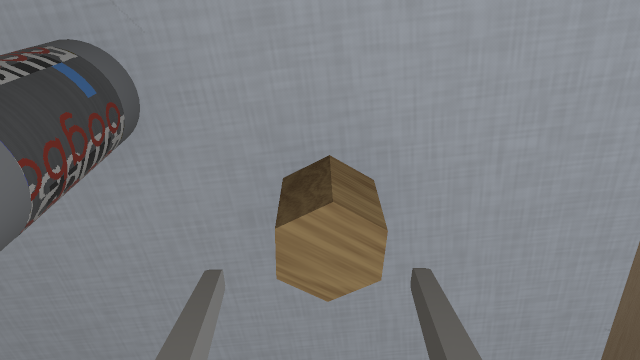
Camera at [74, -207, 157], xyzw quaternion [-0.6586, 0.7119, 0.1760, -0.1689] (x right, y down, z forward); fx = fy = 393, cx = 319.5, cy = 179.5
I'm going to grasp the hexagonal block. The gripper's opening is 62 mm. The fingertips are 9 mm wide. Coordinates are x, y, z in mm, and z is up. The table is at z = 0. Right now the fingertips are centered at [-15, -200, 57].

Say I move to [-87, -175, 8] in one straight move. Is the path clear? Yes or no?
Yes

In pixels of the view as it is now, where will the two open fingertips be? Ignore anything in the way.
[221, 318] and [338, 318]

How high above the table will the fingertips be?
8 mm
